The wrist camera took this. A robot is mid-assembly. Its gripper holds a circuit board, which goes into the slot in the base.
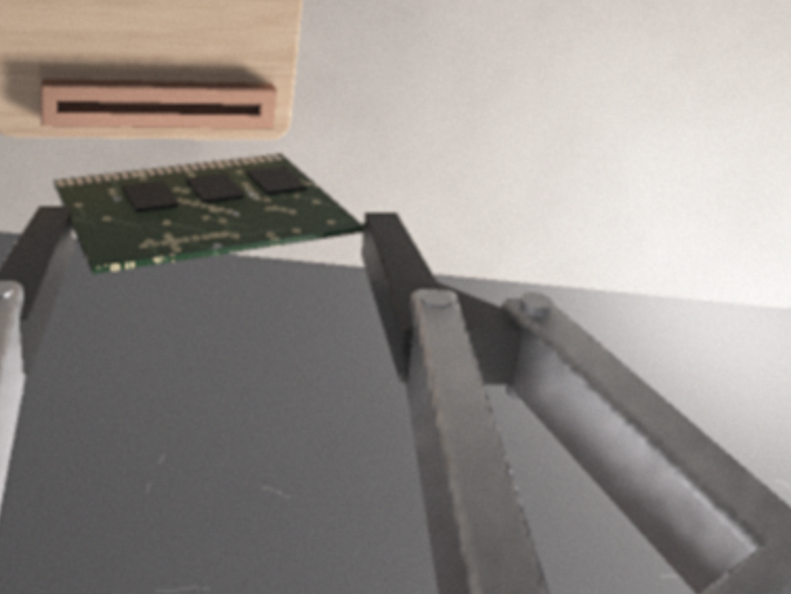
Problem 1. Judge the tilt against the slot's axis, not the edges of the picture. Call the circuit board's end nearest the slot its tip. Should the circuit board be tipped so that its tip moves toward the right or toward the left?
Its tip should move toward the right.
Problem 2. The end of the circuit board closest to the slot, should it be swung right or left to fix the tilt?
It should be swung right.
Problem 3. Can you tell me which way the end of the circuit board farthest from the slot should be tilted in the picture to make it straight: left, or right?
Left
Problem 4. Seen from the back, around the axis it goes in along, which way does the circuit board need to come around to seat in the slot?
Clockwise
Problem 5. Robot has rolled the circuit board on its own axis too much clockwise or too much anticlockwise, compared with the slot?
anticlockwise
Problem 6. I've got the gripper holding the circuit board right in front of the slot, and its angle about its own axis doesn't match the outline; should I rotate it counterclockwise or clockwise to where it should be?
Rotate it 3° clockwise.
